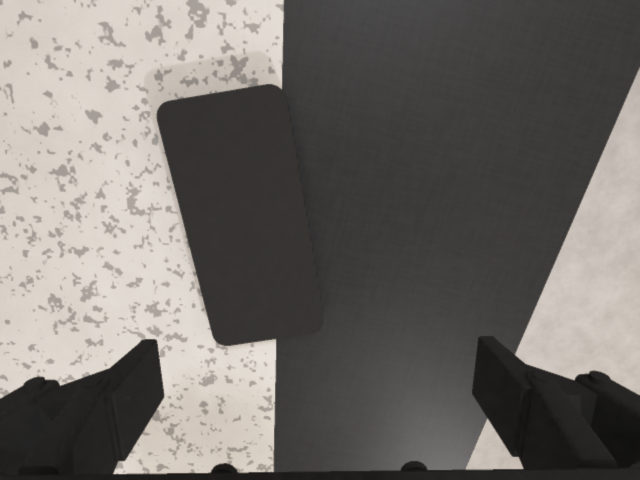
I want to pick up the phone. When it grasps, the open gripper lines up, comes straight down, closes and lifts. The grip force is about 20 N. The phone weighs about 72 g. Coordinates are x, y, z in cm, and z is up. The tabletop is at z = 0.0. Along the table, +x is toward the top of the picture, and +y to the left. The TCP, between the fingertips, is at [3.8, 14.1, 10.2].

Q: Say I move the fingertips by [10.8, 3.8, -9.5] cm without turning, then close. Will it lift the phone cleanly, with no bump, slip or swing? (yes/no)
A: no

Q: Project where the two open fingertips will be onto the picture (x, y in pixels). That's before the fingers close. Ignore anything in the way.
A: [143, 80] and [347, 79]

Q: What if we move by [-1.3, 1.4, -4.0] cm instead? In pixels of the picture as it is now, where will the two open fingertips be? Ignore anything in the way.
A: [172, 340] and [404, 338]

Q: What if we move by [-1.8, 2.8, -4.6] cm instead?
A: [148, 345] and [371, 343]

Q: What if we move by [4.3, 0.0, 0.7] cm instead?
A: [134, 252] and [501, 249]

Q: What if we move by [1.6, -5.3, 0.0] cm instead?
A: [317, 326] and [637, 323]

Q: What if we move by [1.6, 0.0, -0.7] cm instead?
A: [165, 317] and [470, 314]

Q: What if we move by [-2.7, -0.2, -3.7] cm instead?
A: [207, 372] and [438, 370]

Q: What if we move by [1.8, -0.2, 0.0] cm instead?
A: [162, 319] and [486, 316]
